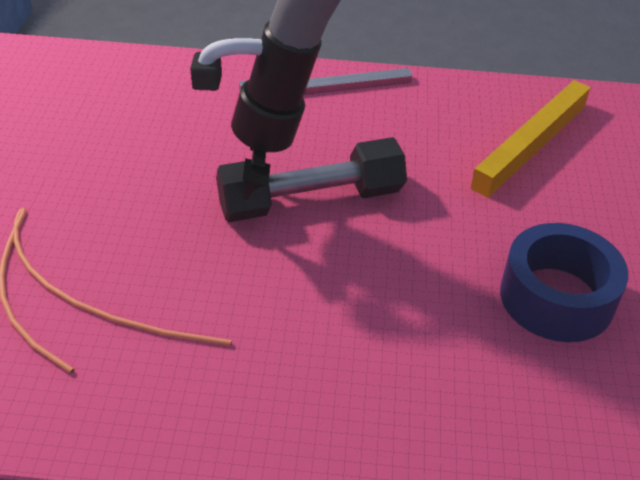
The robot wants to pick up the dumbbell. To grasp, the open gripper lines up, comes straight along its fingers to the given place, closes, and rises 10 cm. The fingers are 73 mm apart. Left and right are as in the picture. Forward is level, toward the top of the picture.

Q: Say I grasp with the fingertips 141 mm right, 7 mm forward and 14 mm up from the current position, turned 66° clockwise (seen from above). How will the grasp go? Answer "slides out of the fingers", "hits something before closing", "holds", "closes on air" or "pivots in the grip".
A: closes on air
